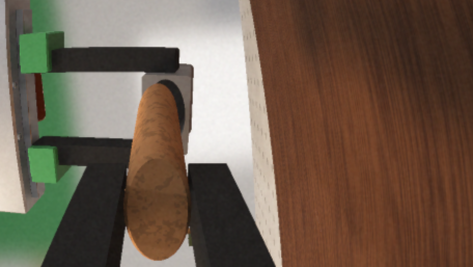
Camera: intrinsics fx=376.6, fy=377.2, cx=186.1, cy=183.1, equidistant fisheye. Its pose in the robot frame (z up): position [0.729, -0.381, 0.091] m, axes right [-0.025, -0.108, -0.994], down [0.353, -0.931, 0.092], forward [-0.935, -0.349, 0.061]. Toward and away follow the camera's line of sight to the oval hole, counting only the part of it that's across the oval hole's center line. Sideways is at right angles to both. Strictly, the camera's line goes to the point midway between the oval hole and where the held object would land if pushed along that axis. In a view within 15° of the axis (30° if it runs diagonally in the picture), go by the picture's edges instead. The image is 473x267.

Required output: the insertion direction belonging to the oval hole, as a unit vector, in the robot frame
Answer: [-1.00, 0.06, -0.01]

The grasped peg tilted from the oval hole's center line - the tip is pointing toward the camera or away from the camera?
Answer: toward

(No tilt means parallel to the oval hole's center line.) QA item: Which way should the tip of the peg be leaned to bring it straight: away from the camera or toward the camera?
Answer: The tip should be leaned 2° away from the camera.

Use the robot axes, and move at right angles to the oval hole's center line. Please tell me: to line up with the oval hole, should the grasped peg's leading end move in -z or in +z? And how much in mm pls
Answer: -z, 3.2 mm

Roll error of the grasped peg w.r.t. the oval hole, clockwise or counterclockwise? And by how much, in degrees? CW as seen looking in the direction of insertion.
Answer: 0 degrees

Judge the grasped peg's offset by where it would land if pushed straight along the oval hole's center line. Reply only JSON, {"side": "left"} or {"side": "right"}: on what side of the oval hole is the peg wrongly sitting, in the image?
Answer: {"side": "left"}

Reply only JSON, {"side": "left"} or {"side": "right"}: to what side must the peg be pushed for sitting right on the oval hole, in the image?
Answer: {"side": "right"}

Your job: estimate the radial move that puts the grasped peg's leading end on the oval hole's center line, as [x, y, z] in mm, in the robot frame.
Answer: [0.0, -0.7, -3.2]

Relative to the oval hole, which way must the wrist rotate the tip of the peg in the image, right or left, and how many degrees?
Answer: Right, 7 degrees

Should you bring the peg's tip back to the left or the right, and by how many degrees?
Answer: The right, 7°

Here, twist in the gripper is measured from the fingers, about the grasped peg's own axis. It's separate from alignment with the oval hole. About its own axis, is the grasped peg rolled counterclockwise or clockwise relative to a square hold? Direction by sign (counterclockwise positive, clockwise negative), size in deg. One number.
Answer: 0
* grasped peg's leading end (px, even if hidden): (157, 120)
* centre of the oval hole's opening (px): (165, 116)
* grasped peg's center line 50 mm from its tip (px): (157, 159)
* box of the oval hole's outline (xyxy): [145, 79, 185, 150]
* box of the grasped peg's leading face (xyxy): [139, 85, 175, 152]
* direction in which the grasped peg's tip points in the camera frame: [-0.07, -0.48, 0.88]
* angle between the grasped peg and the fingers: 5 degrees

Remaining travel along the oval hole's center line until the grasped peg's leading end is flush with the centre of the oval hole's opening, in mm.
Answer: Can't tell exactly when looking along the axis: roughly 0 to 15 mm. A look from the side would settle it.
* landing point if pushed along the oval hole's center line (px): (159, 115)
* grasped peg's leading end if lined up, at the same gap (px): (163, 121)
